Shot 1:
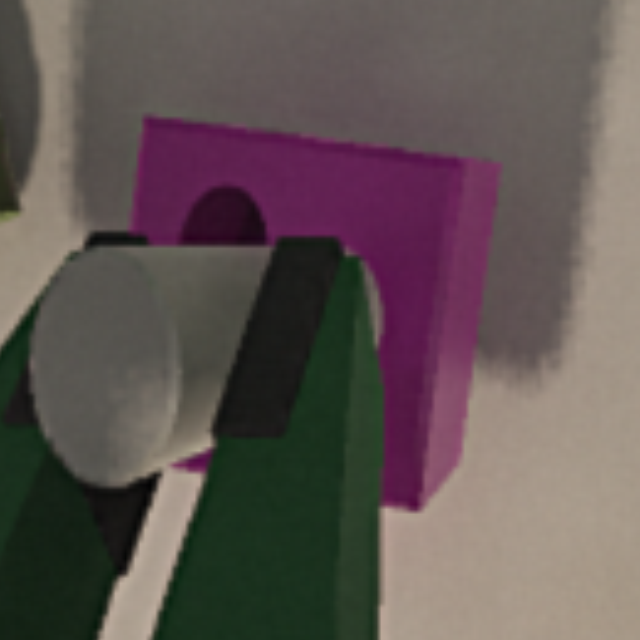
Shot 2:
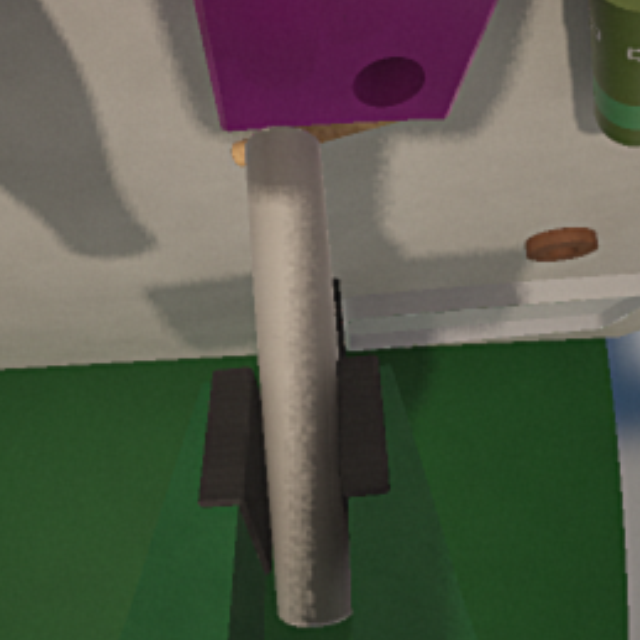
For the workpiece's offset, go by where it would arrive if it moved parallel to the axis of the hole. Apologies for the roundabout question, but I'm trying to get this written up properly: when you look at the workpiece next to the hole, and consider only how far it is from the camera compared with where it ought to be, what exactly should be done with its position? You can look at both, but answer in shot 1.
Move it farther from the camera

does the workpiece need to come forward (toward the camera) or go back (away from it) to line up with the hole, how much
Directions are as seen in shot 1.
back, 14.1 mm

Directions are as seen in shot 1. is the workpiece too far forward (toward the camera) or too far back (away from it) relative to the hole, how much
too far forward, 14.1 mm

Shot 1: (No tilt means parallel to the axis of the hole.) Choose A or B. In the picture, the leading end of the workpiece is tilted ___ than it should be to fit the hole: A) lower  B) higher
A

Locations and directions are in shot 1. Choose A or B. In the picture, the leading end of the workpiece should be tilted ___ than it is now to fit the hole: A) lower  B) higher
B

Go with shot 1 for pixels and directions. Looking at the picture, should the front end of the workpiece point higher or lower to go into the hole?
higher

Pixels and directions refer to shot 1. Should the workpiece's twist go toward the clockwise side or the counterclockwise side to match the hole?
clockwise

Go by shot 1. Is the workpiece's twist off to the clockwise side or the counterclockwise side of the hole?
counterclockwise

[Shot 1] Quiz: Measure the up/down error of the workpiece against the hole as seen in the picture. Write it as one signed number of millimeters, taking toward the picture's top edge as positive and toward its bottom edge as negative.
-10.0 mm
